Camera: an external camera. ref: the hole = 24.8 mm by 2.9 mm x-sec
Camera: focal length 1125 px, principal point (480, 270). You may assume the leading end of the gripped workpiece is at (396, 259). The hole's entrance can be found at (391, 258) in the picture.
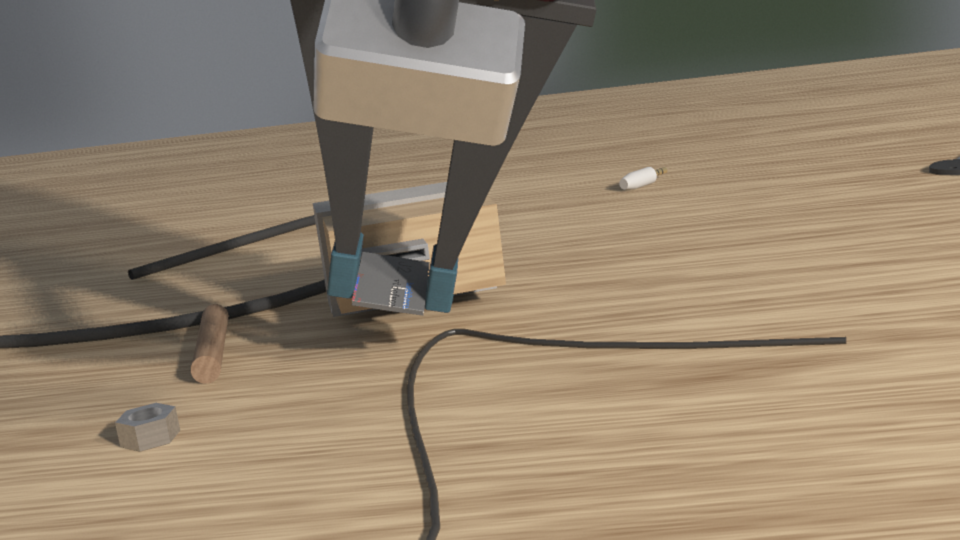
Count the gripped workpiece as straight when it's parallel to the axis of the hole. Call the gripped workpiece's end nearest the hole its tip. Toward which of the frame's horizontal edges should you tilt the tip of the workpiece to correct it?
Toward the bottom edge
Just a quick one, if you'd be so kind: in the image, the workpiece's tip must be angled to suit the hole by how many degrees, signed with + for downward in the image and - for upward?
+17°
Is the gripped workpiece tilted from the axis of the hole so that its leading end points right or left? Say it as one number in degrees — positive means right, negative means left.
13
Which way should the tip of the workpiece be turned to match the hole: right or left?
Left
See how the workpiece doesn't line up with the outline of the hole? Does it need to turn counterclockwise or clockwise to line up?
counterclockwise
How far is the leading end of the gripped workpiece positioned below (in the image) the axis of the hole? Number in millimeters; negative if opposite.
-2.7
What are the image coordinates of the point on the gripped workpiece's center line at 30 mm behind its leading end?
(388, 304)
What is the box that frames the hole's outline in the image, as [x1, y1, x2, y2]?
[357, 248, 425, 267]
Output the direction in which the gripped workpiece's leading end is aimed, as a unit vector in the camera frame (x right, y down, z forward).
[0.02, -0.52, 0.86]
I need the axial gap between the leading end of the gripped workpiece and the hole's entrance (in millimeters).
13.2 mm
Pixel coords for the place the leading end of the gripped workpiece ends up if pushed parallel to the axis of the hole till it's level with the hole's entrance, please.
(390, 250)
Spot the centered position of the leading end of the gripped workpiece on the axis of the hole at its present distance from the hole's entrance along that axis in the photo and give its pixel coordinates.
(396, 266)
